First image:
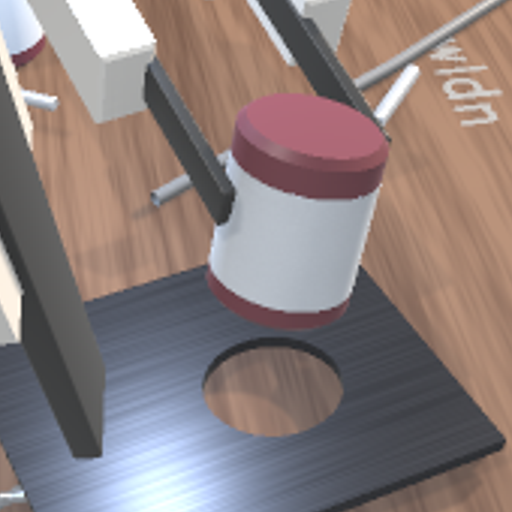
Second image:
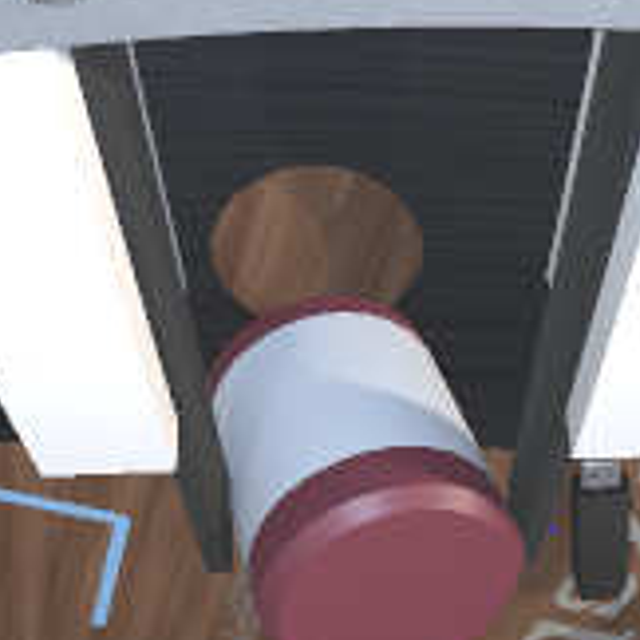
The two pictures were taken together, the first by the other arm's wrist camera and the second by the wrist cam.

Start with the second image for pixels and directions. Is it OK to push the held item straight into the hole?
Not yet. Swing the held item's back end 14° left and 2° farther from the camera, pivoting on its leading end. Shift the held item 1.8 mm closer to the camera. Then push it straight in.
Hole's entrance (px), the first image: (273, 384)
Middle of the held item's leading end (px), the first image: (276, 293)
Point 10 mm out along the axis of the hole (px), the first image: (272, 356)
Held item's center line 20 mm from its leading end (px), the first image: (293, 220)
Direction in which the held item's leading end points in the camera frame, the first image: [-0.20, 0.77, 0.60]
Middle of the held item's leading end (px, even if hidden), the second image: (315, 385)
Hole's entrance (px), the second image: (316, 259)
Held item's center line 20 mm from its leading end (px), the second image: (349, 472)
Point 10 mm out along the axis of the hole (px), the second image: (315, 292)
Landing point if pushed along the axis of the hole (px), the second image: (319, 267)
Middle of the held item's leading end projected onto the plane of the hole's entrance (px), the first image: (277, 388)
